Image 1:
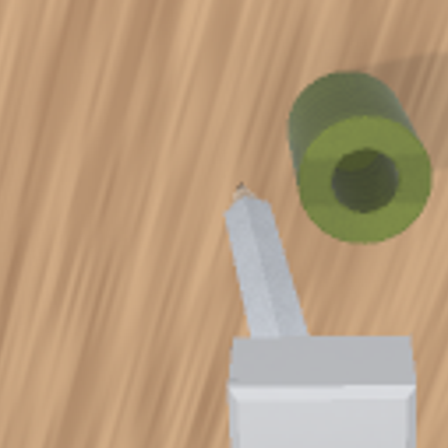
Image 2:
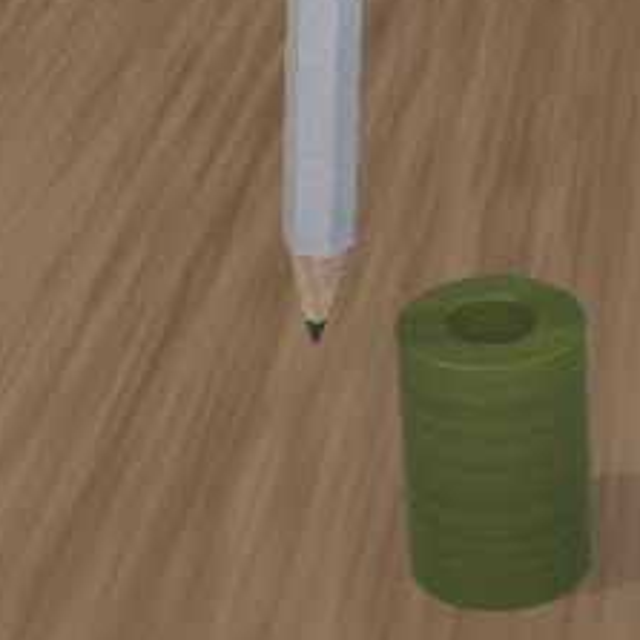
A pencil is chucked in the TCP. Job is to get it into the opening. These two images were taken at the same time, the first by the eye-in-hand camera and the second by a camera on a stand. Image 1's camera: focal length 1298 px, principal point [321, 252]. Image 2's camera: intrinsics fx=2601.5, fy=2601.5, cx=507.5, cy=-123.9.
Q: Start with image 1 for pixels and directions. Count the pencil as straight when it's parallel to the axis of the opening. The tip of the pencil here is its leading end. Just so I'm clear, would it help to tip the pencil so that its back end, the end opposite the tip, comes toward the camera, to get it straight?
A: Yes

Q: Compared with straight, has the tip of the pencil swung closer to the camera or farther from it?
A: closer

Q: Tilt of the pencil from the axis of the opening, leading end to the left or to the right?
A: left

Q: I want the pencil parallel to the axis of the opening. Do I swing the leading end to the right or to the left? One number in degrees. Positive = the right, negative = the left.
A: +3
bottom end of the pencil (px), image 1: [241, 186]
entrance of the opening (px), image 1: [365, 182]
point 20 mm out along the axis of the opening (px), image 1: [379, 221]
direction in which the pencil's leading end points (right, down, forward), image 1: [-0.15, -0.43, 0.89]
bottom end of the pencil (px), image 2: [315, 341]
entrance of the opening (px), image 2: [490, 319]
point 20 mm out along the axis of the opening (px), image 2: [483, 169]
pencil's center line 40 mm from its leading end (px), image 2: [323, 41]
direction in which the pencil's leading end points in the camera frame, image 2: [-0.05, 0.92, 0.38]
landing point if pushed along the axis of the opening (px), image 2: [315, 343]
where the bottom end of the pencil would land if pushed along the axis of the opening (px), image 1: [240, 185]

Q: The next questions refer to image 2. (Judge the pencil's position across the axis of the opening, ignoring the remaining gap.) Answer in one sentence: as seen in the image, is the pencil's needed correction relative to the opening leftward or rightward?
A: Its needed correction is rightward.

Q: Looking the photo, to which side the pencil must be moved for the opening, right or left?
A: Right

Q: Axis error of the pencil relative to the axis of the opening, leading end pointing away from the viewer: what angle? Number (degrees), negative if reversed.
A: +4

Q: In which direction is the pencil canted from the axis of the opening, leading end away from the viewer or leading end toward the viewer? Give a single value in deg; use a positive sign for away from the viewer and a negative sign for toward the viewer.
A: +4
